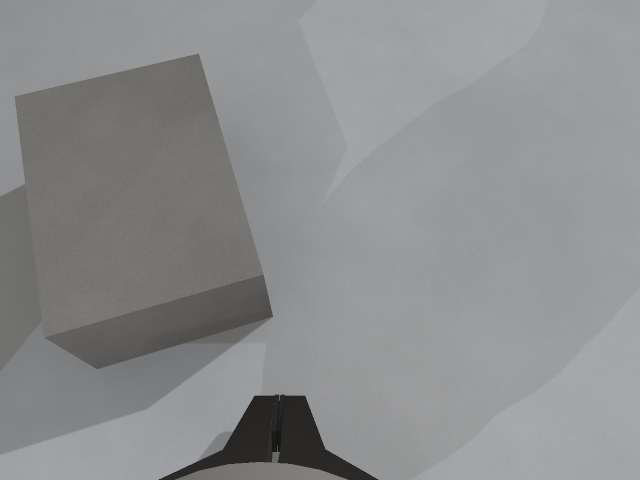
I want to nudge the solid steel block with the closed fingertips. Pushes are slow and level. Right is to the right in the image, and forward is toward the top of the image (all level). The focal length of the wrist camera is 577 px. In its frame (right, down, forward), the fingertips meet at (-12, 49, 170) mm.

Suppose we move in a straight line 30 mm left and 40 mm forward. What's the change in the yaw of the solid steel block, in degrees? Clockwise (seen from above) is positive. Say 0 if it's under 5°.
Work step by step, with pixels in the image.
The push goes from (280, 404) to (191, 277).
In the image, it goes mostly up.
The center of mass is at (148, 210). Projected to the push's height, it's at (156, 224).
The push's line passes through the center of mass.
Pushing up, through the center of mass, slides it with almost no turn.
Answer: 0
